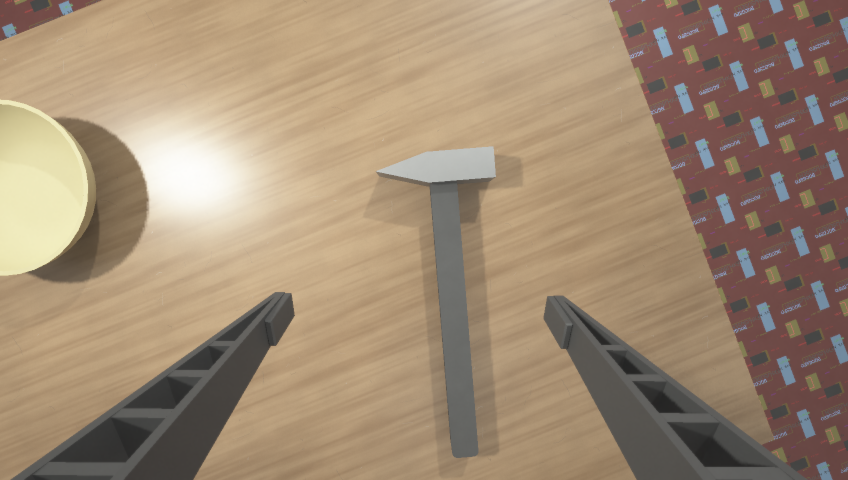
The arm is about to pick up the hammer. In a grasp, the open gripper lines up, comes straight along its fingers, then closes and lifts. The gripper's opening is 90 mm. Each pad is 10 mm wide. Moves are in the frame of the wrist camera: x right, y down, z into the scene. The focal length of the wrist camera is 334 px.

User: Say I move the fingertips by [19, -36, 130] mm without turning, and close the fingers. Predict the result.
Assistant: It's held firmly, and lifts cleanly.

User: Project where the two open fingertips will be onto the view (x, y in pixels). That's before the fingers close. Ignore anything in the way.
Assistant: [386, 222] and [506, 224]

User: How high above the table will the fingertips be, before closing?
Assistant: 10 mm

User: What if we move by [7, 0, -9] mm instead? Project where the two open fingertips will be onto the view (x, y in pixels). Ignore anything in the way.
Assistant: [303, 309] and [576, 312]

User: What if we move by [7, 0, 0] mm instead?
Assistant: [313, 304] and [563, 307]

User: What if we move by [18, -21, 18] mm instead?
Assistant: [353, 245] and [571, 248]

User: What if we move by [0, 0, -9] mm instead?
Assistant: [282, 309] and [555, 312]
